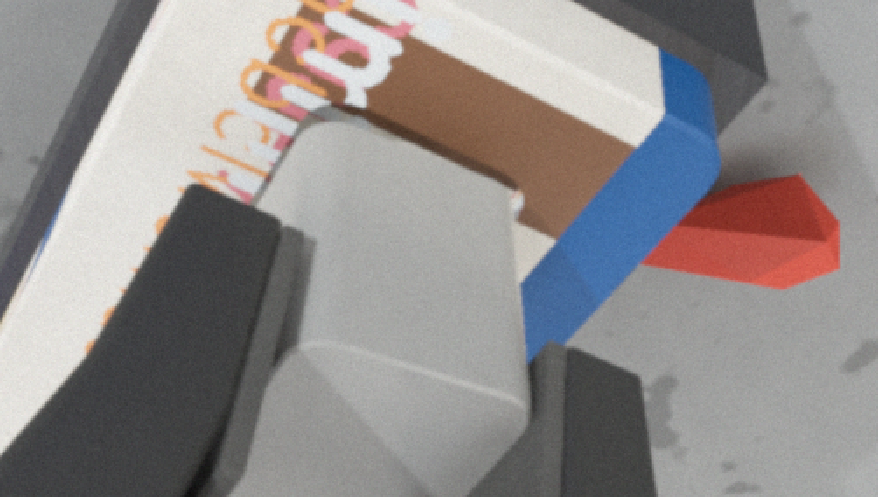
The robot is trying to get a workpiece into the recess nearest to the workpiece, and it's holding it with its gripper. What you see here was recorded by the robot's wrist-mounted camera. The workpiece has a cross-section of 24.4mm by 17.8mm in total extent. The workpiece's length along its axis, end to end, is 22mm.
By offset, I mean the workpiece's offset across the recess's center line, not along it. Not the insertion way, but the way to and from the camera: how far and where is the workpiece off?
2 mm too close to the camera
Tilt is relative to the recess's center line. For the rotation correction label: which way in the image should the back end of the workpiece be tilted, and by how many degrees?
Left, 5°
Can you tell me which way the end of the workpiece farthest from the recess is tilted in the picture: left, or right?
Right
